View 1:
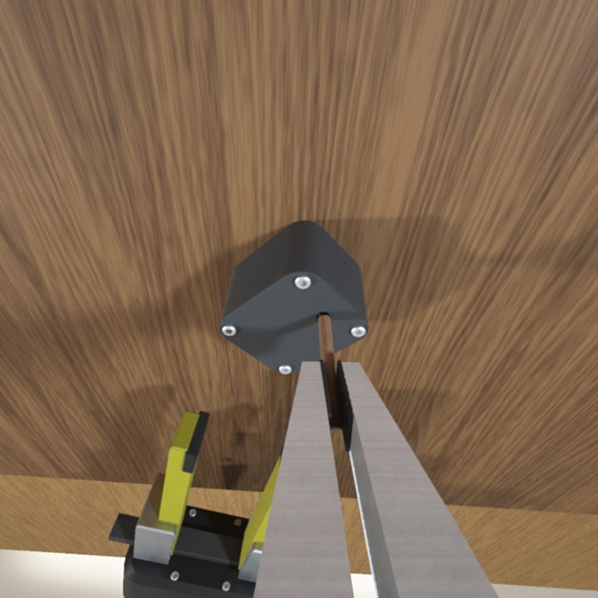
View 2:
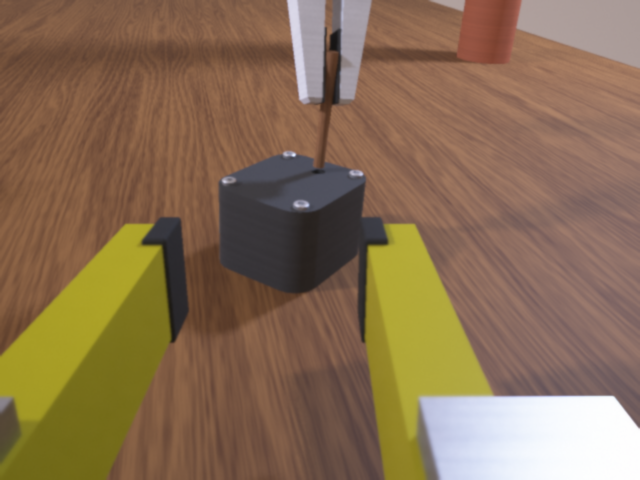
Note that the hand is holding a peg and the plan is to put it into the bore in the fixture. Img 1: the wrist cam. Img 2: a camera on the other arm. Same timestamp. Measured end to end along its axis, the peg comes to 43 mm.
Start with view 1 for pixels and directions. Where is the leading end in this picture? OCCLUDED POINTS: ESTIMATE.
x=324, y=319
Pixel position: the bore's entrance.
x=323, y=316
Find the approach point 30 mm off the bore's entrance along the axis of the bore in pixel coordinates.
x=324, y=386
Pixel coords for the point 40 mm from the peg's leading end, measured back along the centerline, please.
x=332, y=420
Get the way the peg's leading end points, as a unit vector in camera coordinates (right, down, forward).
[0.00, -0.69, 0.72]
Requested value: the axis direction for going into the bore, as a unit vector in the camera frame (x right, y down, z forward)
[0.05, -0.69, 0.73]
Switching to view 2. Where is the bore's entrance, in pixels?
x=318, y=171
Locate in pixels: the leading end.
x=318, y=166
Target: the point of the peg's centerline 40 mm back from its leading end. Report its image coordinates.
x=331, y=60
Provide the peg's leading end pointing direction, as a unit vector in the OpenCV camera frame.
[-0.11, 0.88, 0.46]
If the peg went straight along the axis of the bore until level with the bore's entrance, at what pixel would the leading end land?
x=318, y=170
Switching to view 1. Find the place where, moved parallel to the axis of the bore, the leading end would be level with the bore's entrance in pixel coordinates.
x=324, y=315
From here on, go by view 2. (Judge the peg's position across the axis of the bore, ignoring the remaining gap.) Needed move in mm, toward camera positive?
1 mm
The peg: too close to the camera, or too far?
Too far
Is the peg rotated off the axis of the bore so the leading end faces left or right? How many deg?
left, 3°
